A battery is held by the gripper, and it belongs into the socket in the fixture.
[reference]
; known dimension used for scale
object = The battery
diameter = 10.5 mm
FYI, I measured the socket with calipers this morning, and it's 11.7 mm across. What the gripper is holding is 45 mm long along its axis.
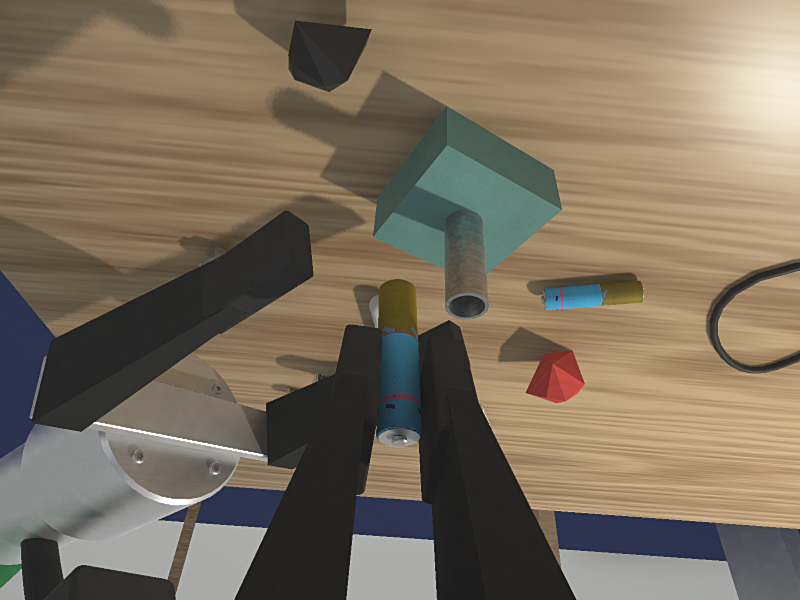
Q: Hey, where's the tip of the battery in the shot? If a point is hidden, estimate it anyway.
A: [397, 290]

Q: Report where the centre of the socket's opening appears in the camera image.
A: [466, 306]

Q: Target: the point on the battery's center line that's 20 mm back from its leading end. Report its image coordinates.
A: [398, 349]

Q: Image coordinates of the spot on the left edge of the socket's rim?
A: [448, 306]

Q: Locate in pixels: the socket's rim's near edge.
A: [467, 295]

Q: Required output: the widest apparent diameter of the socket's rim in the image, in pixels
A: 37

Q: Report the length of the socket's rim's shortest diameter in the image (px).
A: 22

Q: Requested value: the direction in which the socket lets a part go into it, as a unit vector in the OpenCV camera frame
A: [0.05, -0.79, 0.61]

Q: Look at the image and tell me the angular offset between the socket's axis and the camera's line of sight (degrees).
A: 53

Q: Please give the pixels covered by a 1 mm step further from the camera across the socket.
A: 1.9

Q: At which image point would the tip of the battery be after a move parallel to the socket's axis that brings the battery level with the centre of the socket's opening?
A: [399, 263]

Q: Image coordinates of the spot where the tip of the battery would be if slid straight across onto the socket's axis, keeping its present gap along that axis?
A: [467, 332]

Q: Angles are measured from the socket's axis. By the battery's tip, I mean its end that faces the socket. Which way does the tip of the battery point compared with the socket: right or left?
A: Left

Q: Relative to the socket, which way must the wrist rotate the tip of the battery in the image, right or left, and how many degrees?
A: Right, 4 degrees

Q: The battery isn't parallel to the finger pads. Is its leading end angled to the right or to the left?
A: left

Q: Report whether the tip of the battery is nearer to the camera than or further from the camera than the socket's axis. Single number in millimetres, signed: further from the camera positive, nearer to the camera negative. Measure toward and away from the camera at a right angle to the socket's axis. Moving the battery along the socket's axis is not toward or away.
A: -21
